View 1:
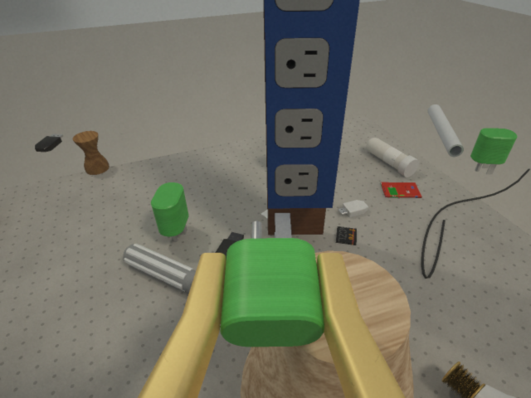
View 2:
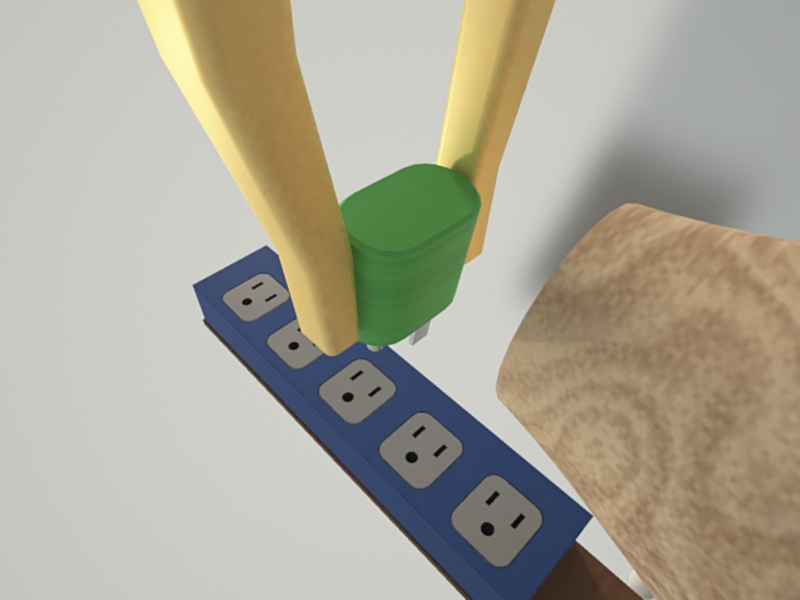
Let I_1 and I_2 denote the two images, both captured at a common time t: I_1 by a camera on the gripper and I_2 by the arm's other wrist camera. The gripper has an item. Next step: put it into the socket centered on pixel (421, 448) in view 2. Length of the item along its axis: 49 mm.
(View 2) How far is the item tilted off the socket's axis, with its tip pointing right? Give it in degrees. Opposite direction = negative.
-5
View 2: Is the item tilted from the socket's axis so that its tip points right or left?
left
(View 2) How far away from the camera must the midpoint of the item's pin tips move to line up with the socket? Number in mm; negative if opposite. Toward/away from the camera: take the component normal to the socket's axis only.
12.4
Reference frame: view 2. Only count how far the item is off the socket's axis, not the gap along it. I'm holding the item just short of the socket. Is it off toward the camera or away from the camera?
It's off toward the camera.
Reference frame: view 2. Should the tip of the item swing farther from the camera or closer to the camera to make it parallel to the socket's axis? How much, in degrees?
closer, 3 degrees
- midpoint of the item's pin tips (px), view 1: (270, 223)
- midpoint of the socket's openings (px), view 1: (298, 129)
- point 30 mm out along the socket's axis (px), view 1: (301, 154)
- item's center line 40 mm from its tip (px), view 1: (272, 308)
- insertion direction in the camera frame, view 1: [0.00, -0.62, 0.78]
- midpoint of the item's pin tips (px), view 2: (390, 334)
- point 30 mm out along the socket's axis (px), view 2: (425, 411)
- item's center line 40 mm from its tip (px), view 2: (406, 235)
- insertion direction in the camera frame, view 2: [-0.02, 0.68, 0.73]
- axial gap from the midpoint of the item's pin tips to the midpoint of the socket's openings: 90.2 mm
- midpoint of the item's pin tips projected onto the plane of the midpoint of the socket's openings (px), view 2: (387, 473)
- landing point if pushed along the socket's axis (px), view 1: (270, 127)
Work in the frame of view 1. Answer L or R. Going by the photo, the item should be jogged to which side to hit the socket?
R
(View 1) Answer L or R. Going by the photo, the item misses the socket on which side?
L
